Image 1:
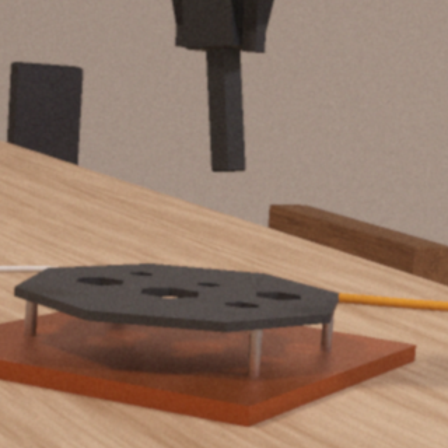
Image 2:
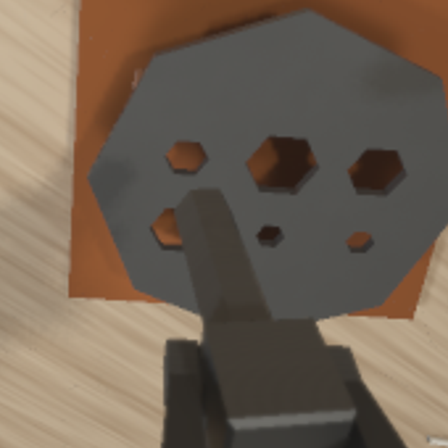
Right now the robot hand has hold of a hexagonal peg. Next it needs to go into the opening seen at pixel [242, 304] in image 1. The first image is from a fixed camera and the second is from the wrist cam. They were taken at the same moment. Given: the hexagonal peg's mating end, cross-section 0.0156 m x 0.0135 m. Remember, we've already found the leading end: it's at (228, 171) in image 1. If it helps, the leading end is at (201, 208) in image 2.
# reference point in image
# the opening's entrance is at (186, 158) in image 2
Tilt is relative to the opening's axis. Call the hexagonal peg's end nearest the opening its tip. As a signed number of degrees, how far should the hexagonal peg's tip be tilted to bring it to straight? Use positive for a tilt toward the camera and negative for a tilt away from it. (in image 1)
-5°
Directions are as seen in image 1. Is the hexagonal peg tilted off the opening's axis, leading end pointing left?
no
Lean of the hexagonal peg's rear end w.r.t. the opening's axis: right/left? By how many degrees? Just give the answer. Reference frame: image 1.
left, 7°
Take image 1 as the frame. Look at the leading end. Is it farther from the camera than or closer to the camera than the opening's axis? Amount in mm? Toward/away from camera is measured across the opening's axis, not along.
closer, 16 mm
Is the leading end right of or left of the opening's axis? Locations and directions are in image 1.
left
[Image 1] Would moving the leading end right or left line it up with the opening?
right
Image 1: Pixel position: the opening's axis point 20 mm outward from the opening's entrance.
(246, 257)
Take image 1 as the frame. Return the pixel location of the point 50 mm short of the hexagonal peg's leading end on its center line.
(222, 45)
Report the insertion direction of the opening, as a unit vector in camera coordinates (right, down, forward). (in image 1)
[-0.10, 0.99, 0.14]
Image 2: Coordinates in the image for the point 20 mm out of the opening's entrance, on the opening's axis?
(189, 190)
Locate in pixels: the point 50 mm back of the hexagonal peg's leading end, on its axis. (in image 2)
(252, 365)
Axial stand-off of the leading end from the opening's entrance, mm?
56 mm
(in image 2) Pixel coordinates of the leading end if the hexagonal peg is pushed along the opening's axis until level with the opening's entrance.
(192, 111)
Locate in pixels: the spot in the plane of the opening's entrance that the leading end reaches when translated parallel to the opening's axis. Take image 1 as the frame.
(218, 310)
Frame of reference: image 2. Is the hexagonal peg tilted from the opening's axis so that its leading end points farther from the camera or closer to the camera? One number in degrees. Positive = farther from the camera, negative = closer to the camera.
-3
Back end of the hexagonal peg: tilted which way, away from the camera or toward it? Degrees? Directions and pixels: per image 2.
Away from the camera, 3°
